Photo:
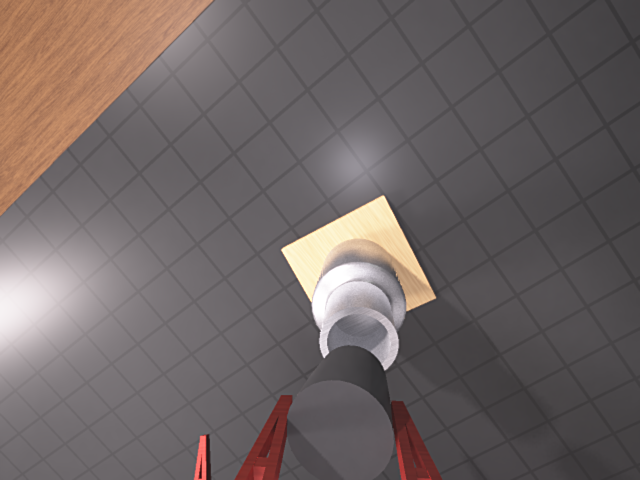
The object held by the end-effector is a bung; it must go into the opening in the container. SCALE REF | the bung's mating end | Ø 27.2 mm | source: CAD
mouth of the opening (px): (358, 343)
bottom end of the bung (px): (352, 378)
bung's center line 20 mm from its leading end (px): (344, 408)
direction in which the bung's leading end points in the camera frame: [0.21, -0.05, 0.98]
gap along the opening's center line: 28.8 mm
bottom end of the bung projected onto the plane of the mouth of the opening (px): (353, 338)
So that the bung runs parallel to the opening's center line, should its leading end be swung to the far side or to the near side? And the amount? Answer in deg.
9 degrees to the near side
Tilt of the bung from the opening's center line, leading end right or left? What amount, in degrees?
6 degrees right
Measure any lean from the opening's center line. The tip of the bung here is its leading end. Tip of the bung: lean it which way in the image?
Left
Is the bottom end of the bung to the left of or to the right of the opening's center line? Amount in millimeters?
2.4 mm left
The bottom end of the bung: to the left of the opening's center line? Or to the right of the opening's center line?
left
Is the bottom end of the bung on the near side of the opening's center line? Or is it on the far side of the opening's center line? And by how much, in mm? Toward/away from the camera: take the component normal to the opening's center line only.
2.3 mm to the near side
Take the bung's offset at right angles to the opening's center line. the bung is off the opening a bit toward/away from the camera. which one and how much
toward, 2.3 mm
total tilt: 11 degrees
